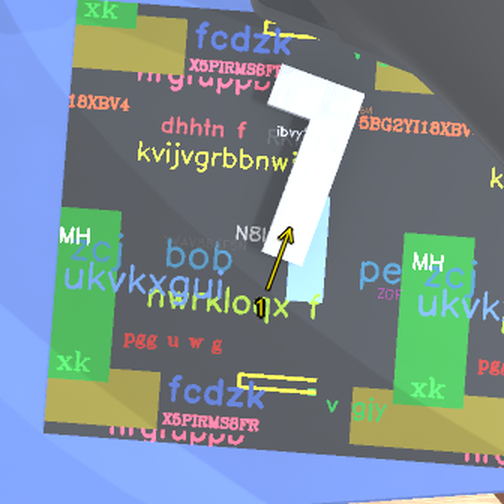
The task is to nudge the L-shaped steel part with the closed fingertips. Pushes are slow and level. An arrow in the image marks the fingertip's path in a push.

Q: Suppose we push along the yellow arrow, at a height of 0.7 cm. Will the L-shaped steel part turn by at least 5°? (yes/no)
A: no
